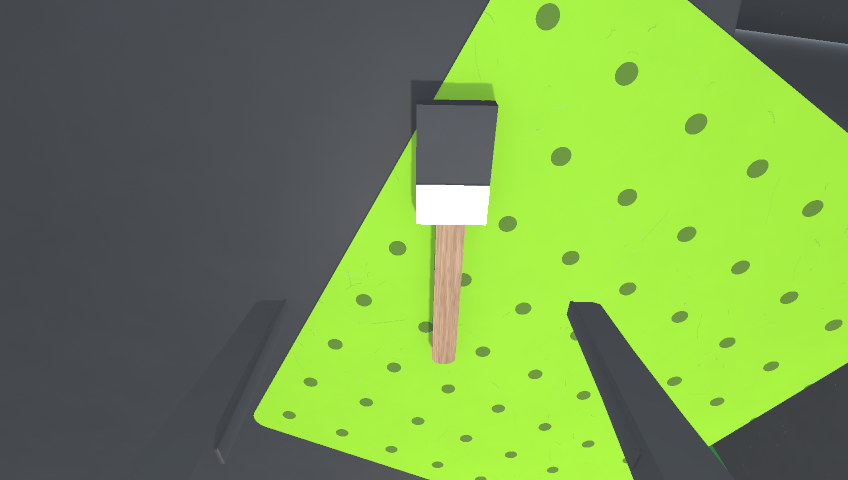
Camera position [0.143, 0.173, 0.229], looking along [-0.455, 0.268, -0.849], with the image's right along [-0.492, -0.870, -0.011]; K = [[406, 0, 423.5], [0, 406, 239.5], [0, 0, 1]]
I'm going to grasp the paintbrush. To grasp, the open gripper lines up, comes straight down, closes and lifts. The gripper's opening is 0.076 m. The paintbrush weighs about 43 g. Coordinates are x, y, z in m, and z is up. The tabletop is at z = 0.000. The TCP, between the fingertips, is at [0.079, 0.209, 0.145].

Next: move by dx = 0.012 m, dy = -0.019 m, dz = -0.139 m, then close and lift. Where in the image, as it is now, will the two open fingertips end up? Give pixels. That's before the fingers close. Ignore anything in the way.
[378, 105] and [520, 105]

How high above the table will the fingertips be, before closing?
0.005 m

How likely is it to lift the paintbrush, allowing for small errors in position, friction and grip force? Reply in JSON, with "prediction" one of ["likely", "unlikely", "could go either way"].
{"prediction": "likely"}
